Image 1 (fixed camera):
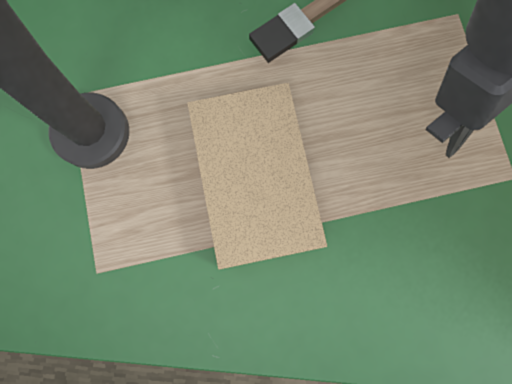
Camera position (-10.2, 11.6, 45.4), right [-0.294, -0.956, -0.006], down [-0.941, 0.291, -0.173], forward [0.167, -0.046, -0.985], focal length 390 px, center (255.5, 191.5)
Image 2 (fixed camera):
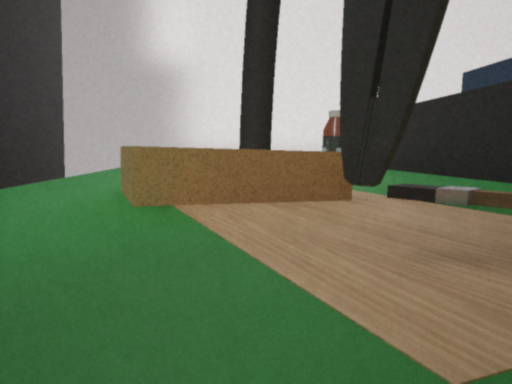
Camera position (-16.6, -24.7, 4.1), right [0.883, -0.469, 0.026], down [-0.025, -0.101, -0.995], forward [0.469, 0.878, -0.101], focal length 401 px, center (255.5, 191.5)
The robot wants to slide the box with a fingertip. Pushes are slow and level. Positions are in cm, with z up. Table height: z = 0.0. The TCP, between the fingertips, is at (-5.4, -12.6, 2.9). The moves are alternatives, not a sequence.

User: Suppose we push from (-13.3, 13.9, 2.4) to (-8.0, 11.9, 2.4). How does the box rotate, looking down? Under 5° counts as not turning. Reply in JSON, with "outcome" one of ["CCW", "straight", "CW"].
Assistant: {"outcome": "straight"}

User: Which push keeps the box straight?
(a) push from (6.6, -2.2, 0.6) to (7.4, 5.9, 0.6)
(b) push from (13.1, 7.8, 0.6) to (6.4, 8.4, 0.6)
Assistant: (b)

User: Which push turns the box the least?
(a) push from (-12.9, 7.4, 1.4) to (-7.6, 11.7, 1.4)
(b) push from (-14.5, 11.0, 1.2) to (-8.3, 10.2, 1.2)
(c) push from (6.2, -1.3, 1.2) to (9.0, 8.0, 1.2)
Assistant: (b)

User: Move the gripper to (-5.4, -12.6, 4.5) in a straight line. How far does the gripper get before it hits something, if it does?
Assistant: All the way

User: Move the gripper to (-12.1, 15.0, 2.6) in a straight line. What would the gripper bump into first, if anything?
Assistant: The box

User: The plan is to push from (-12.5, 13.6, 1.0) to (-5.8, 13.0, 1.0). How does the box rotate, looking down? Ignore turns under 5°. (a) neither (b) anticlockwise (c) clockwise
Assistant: c

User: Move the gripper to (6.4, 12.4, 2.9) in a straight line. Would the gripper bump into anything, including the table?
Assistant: Yes

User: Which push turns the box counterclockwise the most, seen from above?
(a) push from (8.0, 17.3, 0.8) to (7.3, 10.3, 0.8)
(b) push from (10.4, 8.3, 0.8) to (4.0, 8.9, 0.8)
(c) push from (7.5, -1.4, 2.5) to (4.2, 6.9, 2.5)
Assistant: (c)
